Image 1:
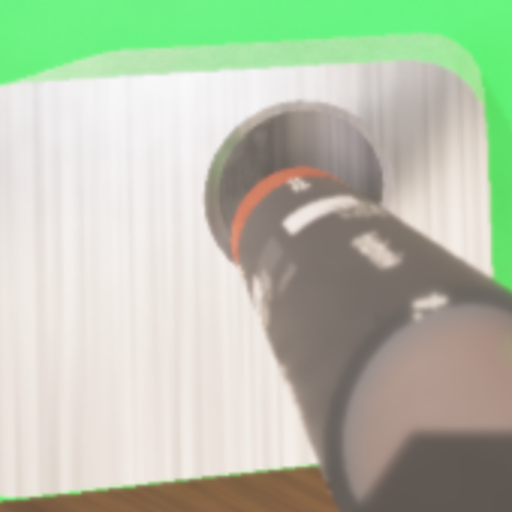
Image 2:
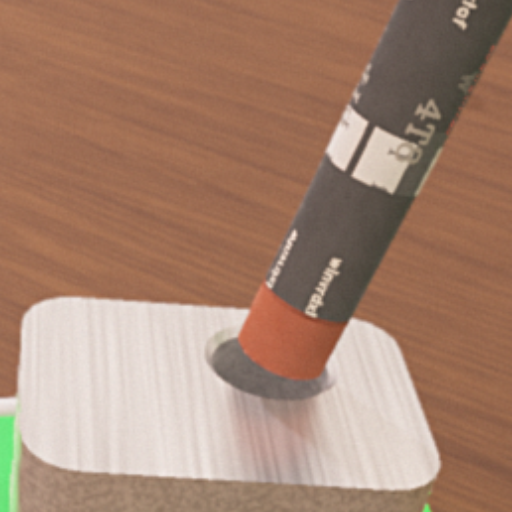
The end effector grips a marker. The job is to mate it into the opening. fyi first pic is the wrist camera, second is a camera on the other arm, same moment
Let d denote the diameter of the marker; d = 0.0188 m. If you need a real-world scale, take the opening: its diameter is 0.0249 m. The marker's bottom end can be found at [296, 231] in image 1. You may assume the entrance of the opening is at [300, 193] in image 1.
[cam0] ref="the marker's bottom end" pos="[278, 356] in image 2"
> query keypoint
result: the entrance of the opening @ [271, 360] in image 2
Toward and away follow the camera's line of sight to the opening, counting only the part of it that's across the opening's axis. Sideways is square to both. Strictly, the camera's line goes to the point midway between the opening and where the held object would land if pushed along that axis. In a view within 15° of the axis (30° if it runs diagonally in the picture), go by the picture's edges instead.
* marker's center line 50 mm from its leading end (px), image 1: [349, 294]
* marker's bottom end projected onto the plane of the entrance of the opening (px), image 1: [300, 224]
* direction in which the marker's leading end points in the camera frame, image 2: [-0.34, 0.76, 0.56]

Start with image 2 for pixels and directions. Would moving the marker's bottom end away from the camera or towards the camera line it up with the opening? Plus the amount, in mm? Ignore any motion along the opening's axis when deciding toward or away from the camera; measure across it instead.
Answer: away, 4.6 mm
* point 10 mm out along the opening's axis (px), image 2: [281, 319]
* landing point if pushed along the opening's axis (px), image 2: [274, 373]
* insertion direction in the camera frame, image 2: [-0.09, 0.74, 0.67]

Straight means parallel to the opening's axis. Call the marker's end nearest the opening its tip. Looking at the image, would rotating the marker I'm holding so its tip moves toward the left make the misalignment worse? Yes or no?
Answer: Yes

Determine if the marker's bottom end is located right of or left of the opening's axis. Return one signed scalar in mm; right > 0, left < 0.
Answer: 1.1

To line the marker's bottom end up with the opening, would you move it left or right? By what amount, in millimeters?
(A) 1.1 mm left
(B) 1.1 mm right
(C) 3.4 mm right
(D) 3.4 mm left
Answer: A
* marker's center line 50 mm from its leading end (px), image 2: [395, 125]

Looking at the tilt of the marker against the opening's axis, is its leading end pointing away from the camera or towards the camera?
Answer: towards

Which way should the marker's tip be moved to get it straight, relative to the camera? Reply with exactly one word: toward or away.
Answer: away

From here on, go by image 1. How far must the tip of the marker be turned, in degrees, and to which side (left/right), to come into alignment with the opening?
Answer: 9.5 degrees, right

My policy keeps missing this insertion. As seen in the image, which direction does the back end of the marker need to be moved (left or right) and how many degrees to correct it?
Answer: Left, 9.5 degrees
